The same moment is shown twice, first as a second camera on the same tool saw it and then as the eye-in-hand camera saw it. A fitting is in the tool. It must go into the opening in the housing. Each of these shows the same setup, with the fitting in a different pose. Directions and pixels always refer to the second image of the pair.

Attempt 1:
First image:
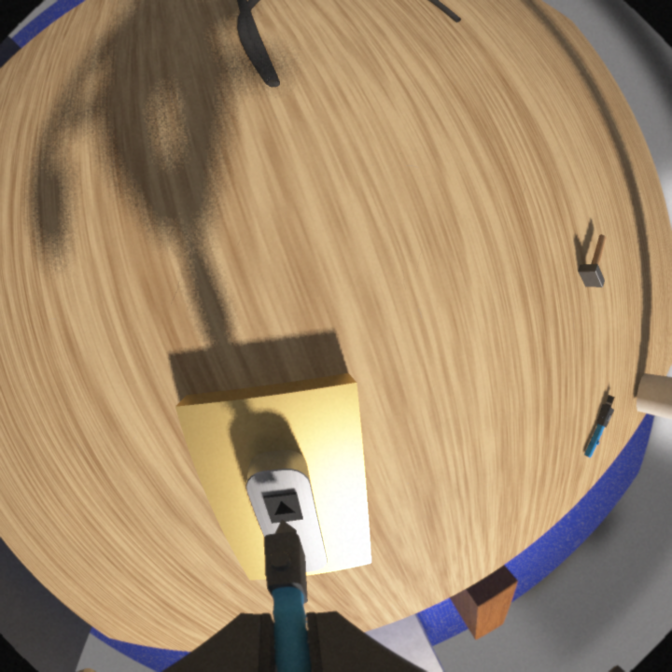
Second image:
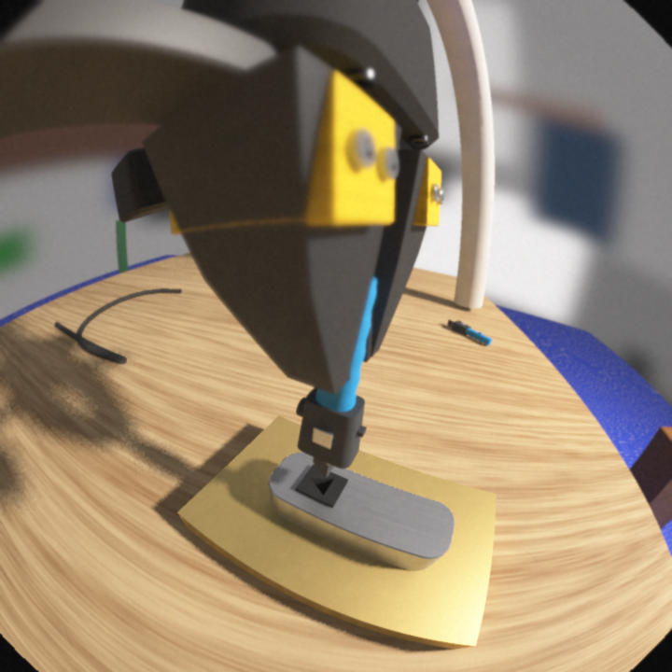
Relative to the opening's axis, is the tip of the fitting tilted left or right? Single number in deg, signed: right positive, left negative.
0.0

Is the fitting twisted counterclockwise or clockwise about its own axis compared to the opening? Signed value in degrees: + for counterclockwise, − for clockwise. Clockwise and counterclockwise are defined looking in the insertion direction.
0.0

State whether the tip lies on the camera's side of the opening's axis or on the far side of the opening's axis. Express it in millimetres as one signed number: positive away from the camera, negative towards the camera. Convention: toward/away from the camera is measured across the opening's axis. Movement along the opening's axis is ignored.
0.0

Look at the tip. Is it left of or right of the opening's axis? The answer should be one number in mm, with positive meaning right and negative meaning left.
-0.1
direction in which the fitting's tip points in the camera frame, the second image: [-0.11, 0.89, 0.44]
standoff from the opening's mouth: 10.0 mm

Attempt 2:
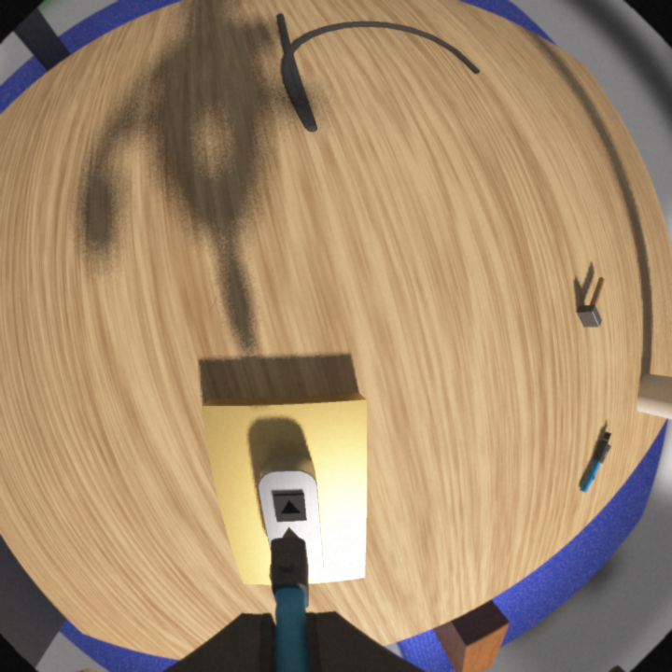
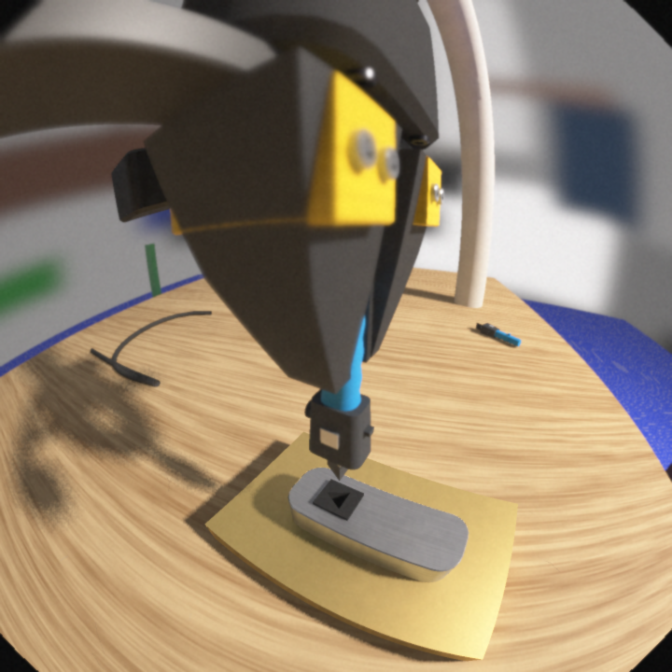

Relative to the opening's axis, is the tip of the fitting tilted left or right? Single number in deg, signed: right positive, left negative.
0.0

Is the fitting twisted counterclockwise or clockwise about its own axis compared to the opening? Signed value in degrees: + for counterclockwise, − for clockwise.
0.0

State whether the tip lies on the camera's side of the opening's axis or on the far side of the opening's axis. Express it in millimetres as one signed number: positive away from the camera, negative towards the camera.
0.0

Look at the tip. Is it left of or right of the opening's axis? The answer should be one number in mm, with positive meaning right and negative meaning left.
0.0
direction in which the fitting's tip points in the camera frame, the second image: [0.00, 0.91, 0.42]
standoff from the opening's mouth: 17.7 mm

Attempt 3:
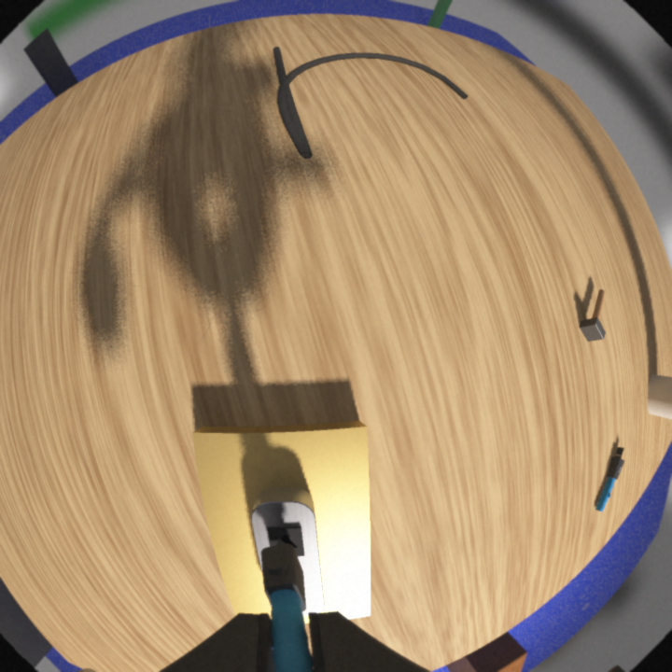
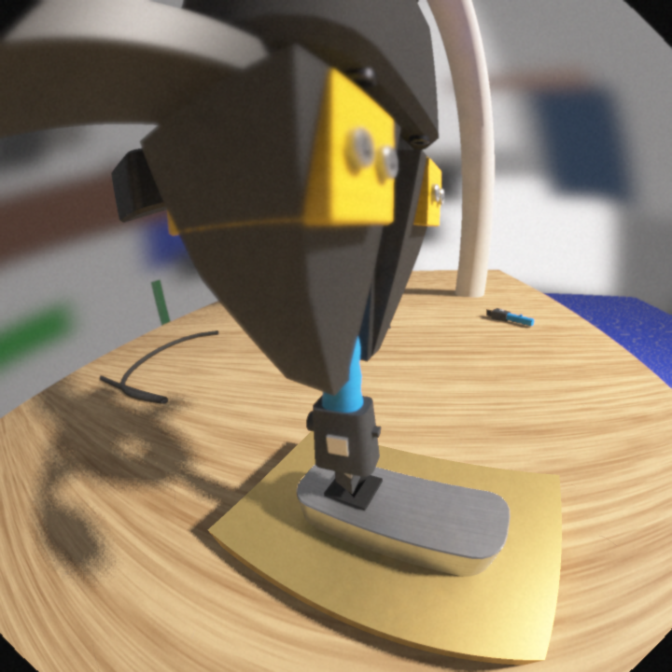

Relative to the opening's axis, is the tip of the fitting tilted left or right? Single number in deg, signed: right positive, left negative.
-2.3

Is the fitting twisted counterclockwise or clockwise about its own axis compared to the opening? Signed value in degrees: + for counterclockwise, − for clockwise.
9.3

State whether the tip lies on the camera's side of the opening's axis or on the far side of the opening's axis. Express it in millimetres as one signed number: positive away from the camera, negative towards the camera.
-1.3

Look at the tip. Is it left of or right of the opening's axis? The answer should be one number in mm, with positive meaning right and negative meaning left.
-1.2
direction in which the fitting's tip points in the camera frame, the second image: [0.09, 0.95, 0.29]
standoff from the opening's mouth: 2.7 mm

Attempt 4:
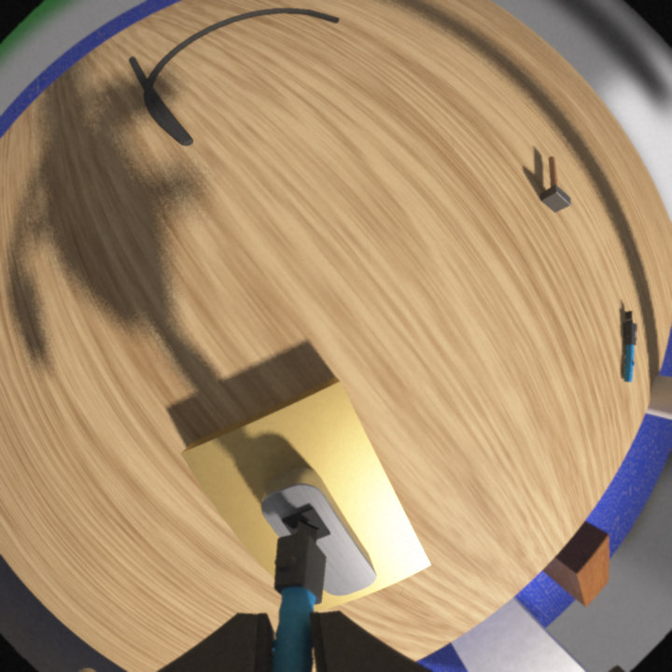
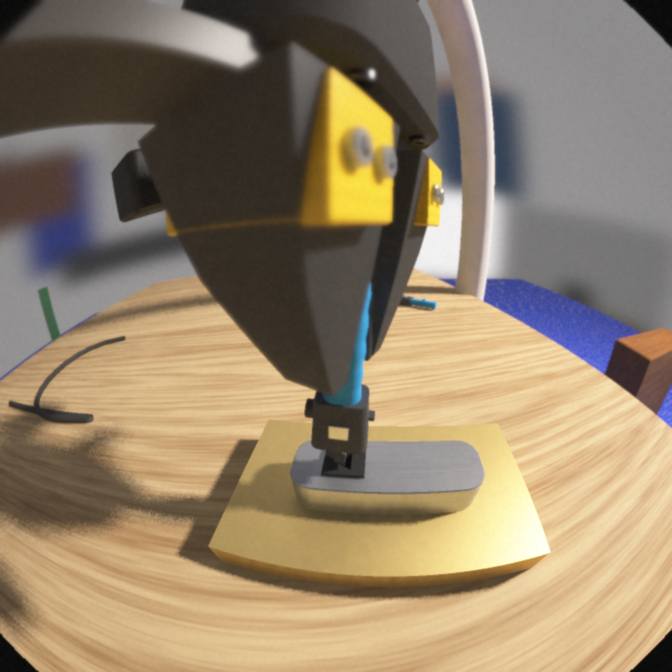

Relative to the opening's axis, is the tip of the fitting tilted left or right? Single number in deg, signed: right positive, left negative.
-3.3

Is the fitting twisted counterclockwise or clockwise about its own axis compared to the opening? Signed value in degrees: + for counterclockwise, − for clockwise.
-1.1

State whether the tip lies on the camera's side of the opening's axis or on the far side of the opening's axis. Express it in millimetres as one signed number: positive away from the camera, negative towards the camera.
0.2

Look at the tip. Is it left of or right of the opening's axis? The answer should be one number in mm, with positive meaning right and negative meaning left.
-1.8
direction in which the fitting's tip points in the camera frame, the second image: [-0.01, 0.84, 0.53]
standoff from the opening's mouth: 2.2 mm

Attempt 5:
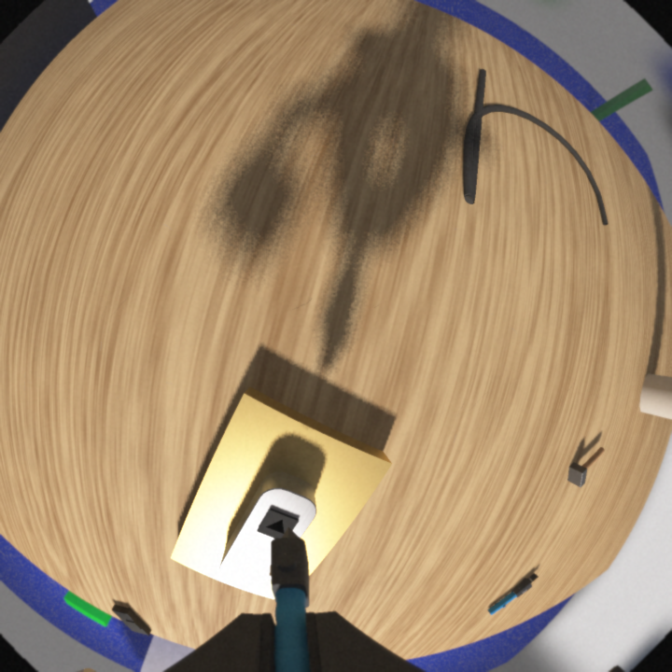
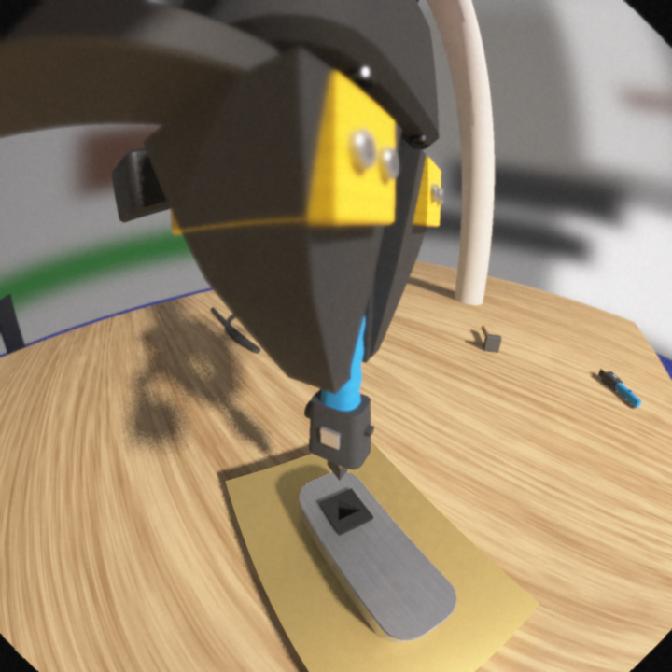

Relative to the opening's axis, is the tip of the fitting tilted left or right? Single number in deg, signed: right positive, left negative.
0.0

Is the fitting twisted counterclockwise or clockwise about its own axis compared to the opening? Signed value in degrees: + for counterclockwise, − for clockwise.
32.2

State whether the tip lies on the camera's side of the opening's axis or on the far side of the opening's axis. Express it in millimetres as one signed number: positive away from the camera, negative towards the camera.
8.3

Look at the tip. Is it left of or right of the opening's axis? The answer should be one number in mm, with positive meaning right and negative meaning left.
-2.8
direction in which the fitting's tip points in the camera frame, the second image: [0.00, 0.91, 0.42]
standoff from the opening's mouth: 12.7 mm

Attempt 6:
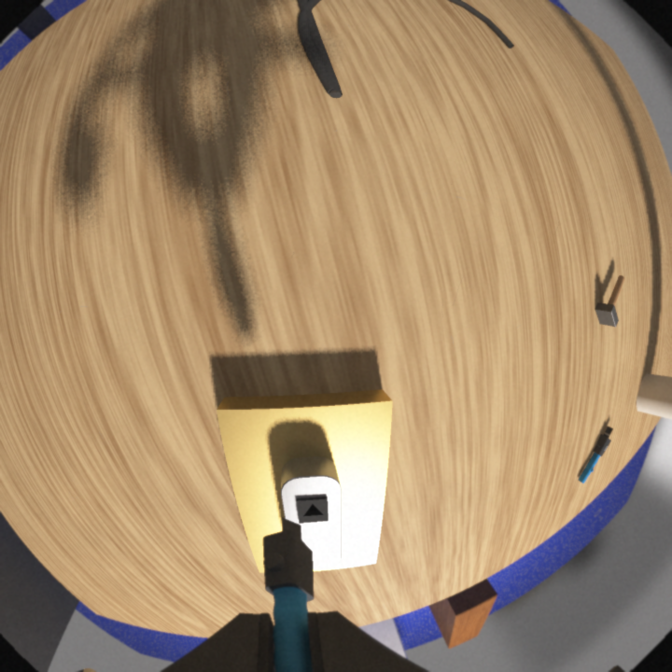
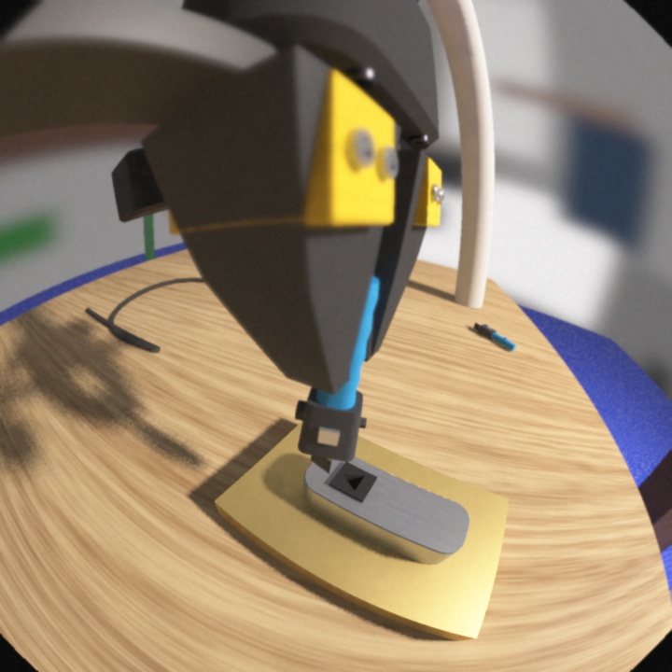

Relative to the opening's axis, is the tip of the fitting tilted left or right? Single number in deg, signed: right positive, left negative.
-0.3

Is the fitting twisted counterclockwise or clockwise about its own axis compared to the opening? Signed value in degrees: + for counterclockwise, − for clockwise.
22.7

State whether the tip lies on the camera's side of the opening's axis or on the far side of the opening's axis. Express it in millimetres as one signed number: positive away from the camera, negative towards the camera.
-6.3

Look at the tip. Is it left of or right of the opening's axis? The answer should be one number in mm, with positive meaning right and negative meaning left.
-12.4
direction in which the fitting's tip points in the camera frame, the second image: [-0.13, 0.87, 0.48]
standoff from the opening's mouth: 15.6 mm
